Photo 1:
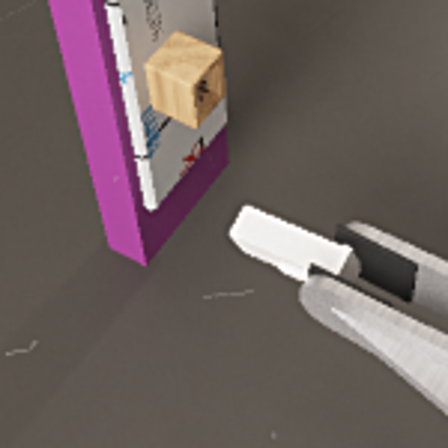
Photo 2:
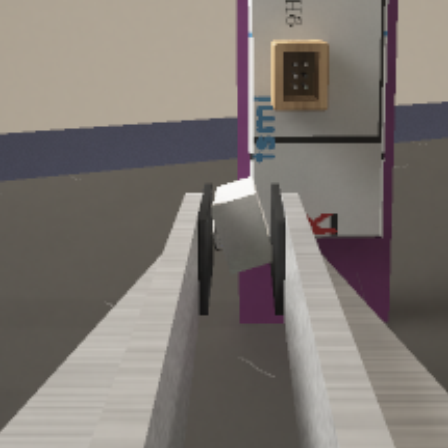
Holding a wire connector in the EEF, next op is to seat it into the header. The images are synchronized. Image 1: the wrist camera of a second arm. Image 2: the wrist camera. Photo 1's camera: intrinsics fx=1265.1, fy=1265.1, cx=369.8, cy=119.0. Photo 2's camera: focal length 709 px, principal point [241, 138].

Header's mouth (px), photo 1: [209, 90]
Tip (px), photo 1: [243, 227]
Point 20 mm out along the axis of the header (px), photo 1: [287, 126]
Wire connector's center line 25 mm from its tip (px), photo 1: [338, 269]
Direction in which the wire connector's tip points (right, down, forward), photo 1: [-0.87, -0.33, 0.36]
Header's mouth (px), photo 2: [301, 76]
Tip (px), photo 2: [242, 205]
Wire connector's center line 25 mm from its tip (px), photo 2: [242, 230]
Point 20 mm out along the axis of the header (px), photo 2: [309, 85]
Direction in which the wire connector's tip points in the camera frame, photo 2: [0.00, -0.08, 1.00]
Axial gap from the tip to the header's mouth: 15.8 mm
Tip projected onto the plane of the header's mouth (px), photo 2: [242, 187]
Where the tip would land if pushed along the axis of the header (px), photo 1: [185, 198]
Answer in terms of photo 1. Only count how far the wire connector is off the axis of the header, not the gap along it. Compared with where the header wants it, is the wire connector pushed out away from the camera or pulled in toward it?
Pushed out
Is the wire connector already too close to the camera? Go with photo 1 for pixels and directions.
No
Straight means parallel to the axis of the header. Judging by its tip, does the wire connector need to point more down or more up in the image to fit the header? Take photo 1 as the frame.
up
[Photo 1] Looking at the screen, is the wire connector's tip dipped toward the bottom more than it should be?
Yes
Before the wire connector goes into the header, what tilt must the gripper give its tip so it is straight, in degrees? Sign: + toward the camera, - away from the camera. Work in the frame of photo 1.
+4.7°
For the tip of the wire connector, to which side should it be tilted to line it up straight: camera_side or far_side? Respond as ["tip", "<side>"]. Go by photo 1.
["tip", "camera_side"]
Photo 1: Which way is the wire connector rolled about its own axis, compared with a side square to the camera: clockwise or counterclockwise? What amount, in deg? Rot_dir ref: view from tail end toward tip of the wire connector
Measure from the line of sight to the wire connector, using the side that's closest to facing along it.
Can't tell exactly from this view: somewhere between 17.0° clockwise and 13.0° counterclockwise. A closer look or another angle would help.
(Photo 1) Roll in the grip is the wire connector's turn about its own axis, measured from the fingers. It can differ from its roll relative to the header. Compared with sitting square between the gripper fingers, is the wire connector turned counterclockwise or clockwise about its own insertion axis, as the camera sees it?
Counterclockwise
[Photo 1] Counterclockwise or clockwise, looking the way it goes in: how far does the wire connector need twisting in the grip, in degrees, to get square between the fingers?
clockwise, 17.4 degrees
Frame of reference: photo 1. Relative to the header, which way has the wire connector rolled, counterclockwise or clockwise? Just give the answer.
Counterclockwise
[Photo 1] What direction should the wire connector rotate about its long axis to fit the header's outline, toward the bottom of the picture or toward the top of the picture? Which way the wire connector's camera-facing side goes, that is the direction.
Up
